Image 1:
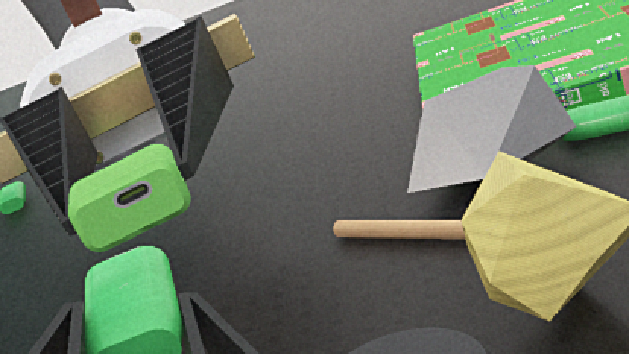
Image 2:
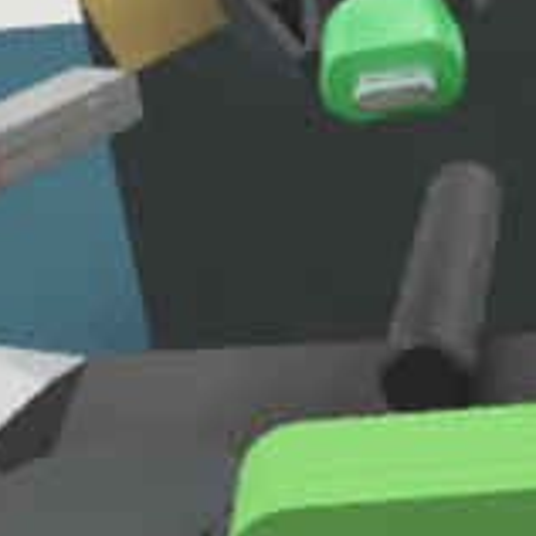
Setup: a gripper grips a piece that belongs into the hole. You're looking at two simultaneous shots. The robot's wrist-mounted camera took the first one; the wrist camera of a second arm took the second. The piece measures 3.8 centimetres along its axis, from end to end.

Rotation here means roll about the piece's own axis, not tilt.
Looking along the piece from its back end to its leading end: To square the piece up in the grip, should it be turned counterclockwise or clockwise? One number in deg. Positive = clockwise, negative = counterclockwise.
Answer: +18

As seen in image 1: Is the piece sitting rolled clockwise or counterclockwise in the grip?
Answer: counterclockwise

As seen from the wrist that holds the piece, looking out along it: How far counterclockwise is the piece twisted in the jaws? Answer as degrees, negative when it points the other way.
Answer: +18
